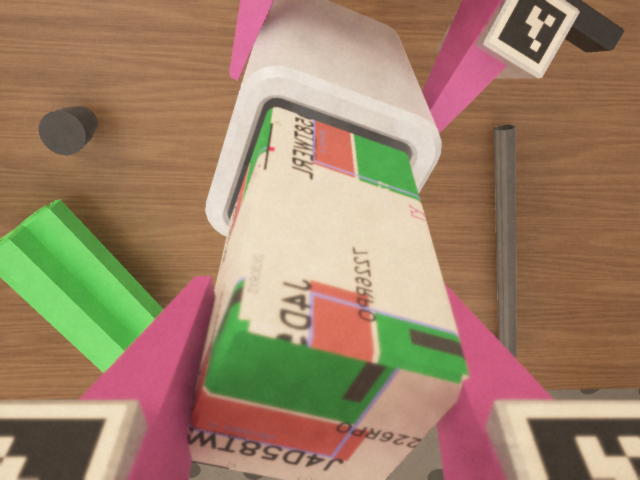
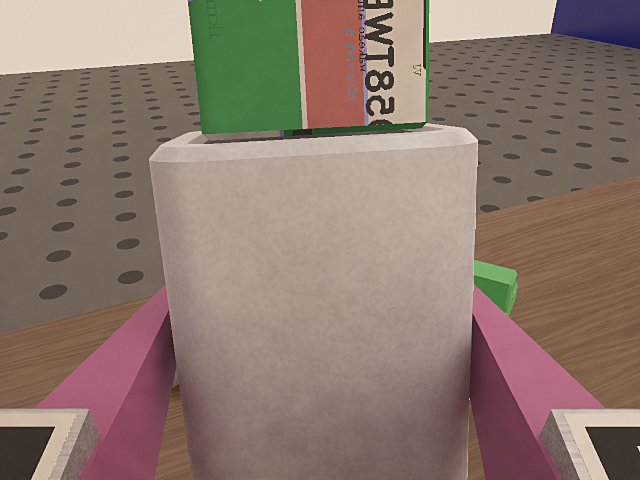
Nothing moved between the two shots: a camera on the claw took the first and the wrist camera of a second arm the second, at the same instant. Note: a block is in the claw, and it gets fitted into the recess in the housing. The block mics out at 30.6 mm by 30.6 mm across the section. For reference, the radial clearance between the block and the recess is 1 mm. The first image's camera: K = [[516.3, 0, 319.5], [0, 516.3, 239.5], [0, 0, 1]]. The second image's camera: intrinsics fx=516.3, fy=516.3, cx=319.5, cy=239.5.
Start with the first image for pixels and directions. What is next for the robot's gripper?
It's lined up and straight, so push it straight in.
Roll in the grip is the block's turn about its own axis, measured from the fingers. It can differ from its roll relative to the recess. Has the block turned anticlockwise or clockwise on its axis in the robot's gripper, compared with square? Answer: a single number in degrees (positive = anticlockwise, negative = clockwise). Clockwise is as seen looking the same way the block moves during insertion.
-21
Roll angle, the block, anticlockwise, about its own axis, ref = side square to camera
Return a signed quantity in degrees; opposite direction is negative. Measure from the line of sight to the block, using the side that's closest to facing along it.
-21
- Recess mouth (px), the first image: (316, 188)
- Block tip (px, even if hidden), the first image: (316, 189)
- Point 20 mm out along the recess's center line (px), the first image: (315, 245)
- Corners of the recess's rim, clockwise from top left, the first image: (266, 95), (418, 149), (355, 262), (223, 223)
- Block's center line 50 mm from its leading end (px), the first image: (315, 380)
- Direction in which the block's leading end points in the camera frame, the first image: [0.00, -0.62, 0.79]
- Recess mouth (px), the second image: (308, 130)
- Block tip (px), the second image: (308, 129)
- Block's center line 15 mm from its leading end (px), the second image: (302, 28)
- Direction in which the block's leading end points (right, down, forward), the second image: [0.05, 0.96, 0.26]
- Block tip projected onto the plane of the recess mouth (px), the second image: (308, 130)
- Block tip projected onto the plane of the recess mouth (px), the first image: (316, 188)
